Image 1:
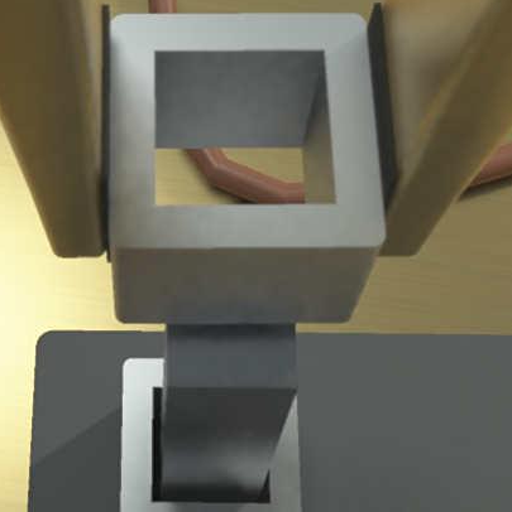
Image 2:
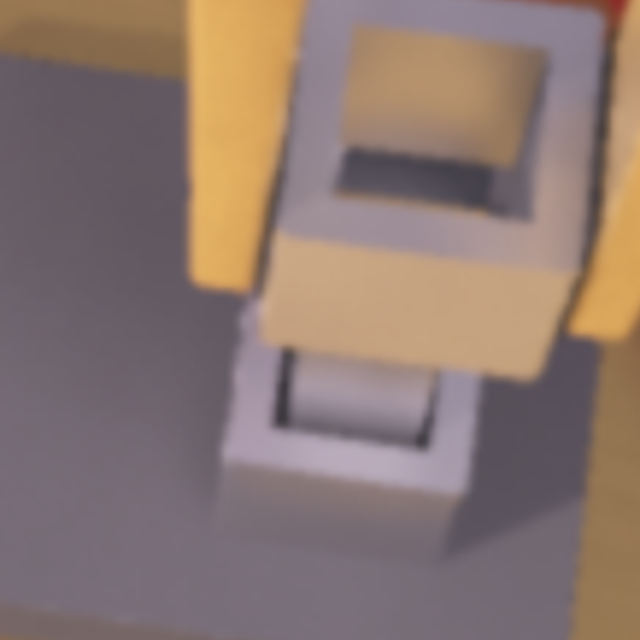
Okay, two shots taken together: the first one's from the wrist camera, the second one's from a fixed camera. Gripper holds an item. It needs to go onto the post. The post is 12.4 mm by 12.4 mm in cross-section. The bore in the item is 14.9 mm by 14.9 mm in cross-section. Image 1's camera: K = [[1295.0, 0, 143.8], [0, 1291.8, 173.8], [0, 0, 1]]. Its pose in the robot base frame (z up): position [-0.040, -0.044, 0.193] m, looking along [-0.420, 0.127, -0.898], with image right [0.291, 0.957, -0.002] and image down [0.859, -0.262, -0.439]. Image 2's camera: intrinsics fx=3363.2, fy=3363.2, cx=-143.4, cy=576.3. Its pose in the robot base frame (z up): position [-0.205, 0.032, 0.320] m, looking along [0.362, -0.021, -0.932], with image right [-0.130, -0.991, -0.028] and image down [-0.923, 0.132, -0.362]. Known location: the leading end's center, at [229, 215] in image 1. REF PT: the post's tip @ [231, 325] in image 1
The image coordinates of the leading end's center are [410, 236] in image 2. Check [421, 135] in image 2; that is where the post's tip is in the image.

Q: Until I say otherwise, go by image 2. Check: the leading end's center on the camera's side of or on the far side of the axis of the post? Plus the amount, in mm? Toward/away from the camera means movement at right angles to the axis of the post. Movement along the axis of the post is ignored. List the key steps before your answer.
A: Image 2: leading end at [410, 236], post at [421, 135]
Image 1: leading end at [229, 215], post at [231, 325]
Let g be the gap along the axis, d the offset away from image 2's camera, and s the offset to the right in image 2
s ≈ 1.3 mm
In image 2 it looks -8.0 mm out along the axis: 0.49 g + 0.87 d = -8.0
In image 1 it looks 10.5 mm out along the axis: 0.34 g - 0.94 d - 0.06 s = 10.5
Solving: g = 2.2 mm, d = -10.4 mm
Final answer: camera's side, 10.4 mm
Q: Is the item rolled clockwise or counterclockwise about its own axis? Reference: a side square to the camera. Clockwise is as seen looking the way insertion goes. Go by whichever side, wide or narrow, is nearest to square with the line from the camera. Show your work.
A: Across its leading end, its midline runs from [270, 218] to [551, 255]
Square to the camera, that would run from [273, 202] to [548, 272]
So it's rolled about 8° counterclockwise
Final answer: counterclockwise
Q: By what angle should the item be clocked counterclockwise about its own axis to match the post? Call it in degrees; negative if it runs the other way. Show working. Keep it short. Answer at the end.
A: Across its leading end, its midline runs from [270, 218] to [551, 255]
Matched to the post, that would run from [270, 216] to [551, 257]
So it's rolled about 1° counterclockwise
Final answer: -1
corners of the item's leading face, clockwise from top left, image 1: [115, 115], [336, 114], [353, 324], [114, 325]
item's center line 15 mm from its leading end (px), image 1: [239, 145]
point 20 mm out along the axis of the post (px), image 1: [245, 243]
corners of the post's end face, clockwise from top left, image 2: [355, 60], [504, 81], [488, 213], [336, 191]
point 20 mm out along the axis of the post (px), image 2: [454, 9]
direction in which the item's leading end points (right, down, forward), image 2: [0.03, 0.36, 0.93]
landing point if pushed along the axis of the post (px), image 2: [407, 249]
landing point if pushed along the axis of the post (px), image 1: [228, 225]
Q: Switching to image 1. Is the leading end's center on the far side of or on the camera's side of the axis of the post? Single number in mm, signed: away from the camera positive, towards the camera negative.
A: 10.4
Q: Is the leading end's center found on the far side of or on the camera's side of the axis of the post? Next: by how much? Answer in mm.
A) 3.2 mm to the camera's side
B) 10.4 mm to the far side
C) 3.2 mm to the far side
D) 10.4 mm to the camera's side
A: B
